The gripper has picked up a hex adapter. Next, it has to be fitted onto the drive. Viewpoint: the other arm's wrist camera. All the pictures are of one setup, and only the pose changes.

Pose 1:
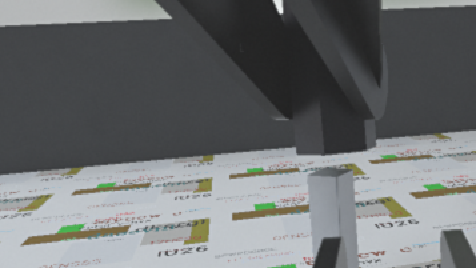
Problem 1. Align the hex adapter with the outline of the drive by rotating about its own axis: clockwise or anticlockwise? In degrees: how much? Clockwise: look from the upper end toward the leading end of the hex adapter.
Clockwise, 13°
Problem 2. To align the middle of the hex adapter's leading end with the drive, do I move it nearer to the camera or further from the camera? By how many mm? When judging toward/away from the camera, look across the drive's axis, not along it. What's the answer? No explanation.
Nearer, 4 mm
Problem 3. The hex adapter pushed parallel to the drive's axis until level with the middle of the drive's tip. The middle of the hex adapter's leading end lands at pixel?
[338, 168]
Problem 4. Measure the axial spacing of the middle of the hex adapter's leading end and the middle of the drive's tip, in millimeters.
5 mm

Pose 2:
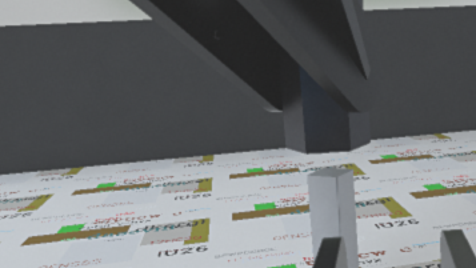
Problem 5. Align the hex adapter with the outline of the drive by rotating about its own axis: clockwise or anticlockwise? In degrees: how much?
0°
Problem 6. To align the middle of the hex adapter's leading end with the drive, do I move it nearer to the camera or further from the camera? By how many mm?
0 mm
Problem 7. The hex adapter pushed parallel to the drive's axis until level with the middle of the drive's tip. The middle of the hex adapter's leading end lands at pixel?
[330, 172]
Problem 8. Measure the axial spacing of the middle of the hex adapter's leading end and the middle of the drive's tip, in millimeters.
7 mm
